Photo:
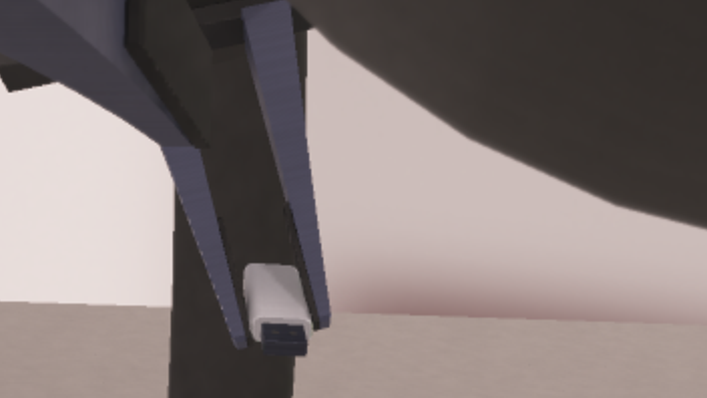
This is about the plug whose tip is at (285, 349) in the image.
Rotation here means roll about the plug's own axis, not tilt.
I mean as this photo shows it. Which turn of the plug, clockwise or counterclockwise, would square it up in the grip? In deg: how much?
17° counterclockwise
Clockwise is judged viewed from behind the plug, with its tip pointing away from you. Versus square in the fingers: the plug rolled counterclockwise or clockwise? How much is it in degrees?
17° counterclockwise
